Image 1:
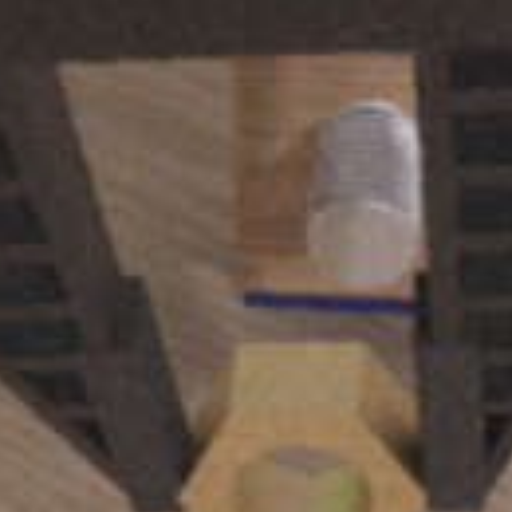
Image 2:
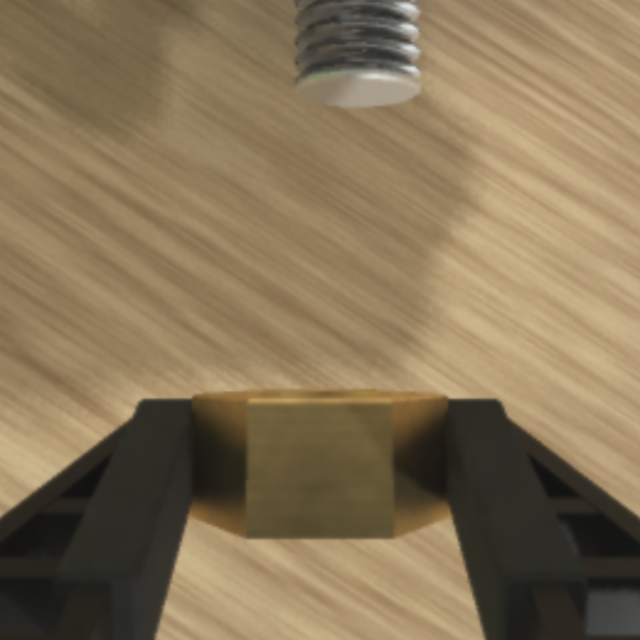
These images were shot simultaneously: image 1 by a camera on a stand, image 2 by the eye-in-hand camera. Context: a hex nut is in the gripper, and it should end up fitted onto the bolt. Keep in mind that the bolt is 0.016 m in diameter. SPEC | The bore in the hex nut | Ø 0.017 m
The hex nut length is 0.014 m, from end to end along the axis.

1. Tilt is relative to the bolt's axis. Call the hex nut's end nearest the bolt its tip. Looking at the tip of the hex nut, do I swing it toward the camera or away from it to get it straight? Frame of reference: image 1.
Toward
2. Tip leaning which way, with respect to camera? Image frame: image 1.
Away from the camera.
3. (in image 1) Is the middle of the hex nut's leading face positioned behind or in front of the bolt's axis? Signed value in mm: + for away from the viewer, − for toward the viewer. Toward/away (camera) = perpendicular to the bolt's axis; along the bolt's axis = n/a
0.3
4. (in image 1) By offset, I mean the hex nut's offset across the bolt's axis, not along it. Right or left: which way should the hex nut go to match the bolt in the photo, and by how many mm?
Right, 4.6 mm
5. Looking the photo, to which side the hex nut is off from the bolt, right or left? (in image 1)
Left
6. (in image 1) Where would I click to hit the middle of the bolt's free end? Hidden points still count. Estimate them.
[361, 247]
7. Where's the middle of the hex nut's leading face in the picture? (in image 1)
[309, 423]
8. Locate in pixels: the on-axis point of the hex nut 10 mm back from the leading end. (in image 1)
[303, 478]
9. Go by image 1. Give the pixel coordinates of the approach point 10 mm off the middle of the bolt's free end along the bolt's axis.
[357, 293]
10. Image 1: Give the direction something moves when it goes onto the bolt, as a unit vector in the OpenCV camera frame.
[0.08, -0.69, 0.72]
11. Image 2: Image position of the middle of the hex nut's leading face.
[319, 393]
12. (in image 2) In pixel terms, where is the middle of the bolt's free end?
[357, 93]
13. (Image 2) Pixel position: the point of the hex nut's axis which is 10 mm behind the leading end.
[319, 483]
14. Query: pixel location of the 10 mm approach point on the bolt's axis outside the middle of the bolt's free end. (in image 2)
[358, 174]
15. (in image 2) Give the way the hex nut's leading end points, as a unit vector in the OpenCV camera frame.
[0.00, -0.98, 0.19]
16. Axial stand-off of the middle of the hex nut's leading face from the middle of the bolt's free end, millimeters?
35.9 mm
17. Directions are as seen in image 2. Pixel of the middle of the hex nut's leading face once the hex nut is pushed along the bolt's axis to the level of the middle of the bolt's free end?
[320, 92]
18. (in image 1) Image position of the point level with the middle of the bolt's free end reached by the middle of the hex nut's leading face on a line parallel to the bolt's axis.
[328, 246]
